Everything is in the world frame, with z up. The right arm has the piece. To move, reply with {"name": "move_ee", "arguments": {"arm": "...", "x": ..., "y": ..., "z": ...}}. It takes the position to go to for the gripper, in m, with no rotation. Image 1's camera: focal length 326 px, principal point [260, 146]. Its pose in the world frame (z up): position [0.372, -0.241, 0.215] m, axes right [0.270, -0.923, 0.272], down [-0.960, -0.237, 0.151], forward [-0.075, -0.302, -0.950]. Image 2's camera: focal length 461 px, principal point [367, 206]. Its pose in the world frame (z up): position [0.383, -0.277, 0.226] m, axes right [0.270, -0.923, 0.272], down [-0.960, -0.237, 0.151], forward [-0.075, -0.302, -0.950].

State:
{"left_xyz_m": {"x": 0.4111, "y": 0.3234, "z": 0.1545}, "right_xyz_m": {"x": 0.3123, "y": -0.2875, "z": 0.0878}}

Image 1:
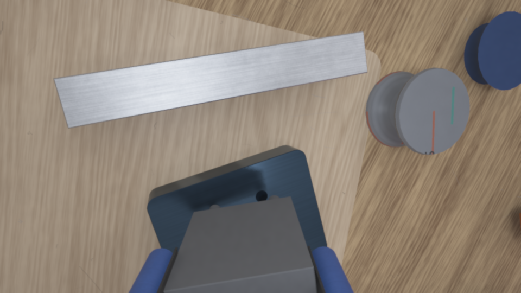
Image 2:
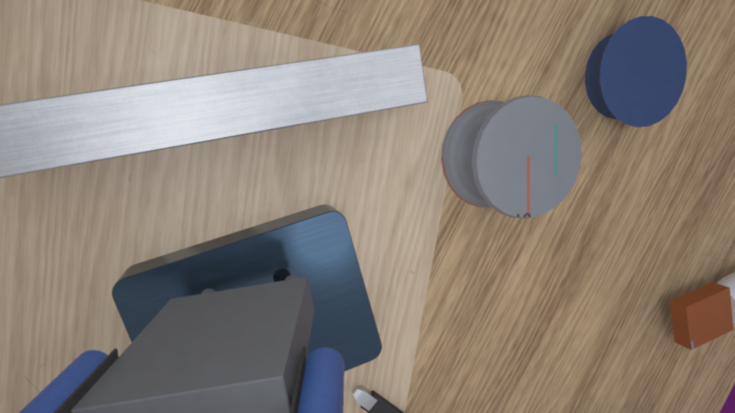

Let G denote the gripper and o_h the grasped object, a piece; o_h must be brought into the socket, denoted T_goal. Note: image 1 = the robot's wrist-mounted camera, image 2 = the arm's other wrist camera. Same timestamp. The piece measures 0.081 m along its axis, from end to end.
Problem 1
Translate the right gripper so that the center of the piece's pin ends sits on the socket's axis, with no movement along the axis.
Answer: {"name": "move_ee", "arguments": {"arm": "right", "x": 0.3074, "y": -0.2855, "z": 0.0878}}

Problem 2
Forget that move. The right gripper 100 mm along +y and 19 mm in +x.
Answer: {"name": "move_ee", "arguments": {"arm": "right", "x": 0.3313, "y": -0.1875, "z": 0.0878}}
